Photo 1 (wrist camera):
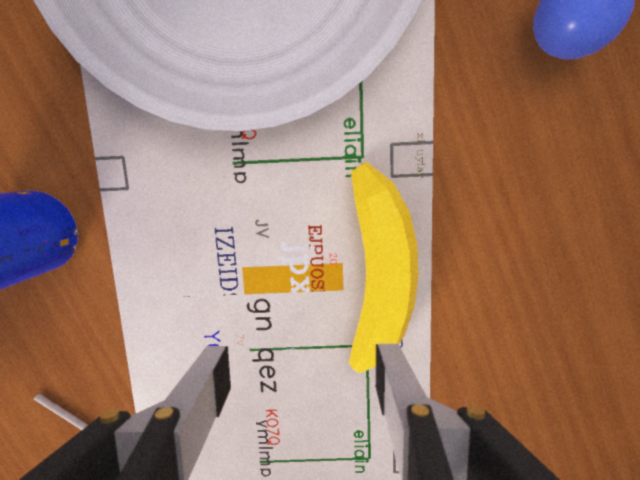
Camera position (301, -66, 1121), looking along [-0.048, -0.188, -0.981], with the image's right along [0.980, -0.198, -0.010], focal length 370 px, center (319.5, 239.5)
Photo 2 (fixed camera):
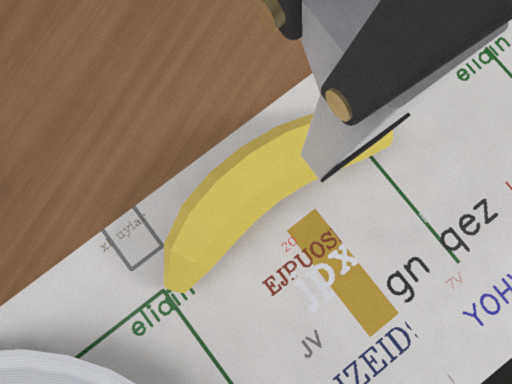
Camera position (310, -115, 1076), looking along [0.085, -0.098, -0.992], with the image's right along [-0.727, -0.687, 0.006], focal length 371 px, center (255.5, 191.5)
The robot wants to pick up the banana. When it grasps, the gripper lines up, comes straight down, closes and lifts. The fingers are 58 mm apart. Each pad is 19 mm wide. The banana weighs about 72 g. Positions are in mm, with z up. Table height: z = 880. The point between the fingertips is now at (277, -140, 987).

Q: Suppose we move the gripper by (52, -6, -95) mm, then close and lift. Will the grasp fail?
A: No.
